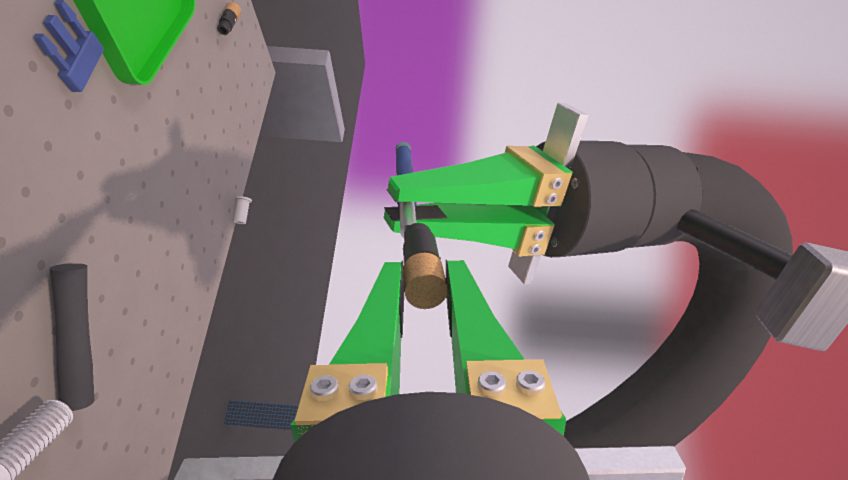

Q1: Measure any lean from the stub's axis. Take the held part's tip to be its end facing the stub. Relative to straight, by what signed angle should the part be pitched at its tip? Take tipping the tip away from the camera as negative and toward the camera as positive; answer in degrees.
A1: -2°

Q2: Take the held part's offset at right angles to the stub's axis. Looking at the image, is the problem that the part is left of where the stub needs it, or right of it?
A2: It's right of it.

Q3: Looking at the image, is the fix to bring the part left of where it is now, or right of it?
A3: The fix is to bring it left.

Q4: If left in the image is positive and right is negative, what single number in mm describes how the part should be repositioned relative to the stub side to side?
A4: +4 mm
